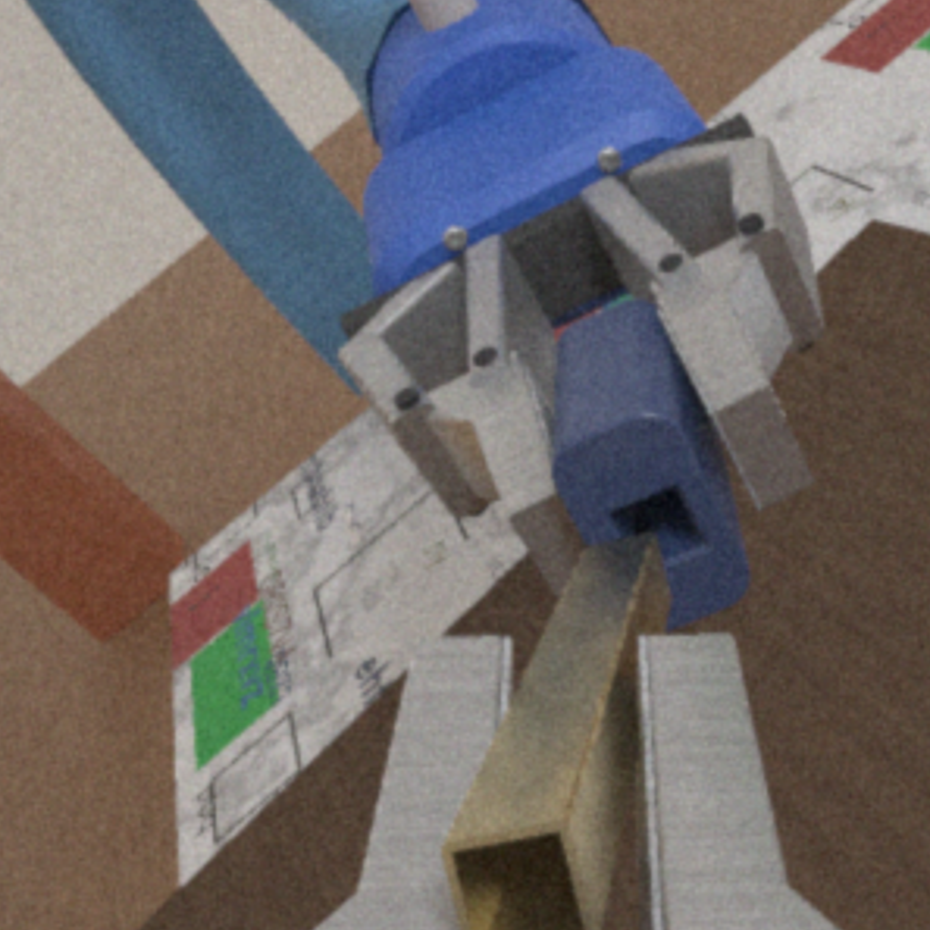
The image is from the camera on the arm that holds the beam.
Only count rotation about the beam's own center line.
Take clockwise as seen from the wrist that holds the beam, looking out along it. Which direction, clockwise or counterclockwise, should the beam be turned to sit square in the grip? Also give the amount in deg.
clockwise, 14.1°
